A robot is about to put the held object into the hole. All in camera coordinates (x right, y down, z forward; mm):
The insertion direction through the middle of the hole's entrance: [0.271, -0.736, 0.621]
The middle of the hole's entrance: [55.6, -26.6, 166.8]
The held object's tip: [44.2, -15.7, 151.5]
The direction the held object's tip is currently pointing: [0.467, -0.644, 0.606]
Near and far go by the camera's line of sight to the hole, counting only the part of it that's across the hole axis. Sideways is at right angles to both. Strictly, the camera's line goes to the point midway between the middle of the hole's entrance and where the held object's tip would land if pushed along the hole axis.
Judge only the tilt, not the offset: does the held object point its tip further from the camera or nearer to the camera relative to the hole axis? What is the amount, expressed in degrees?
further, 4.6 degrees
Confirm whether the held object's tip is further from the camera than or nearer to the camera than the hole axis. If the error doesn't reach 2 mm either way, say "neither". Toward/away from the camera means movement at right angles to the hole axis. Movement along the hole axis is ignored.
nearer
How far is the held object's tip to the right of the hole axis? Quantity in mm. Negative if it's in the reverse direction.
-5
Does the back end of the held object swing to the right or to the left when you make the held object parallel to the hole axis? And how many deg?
right, 11.6 degrees
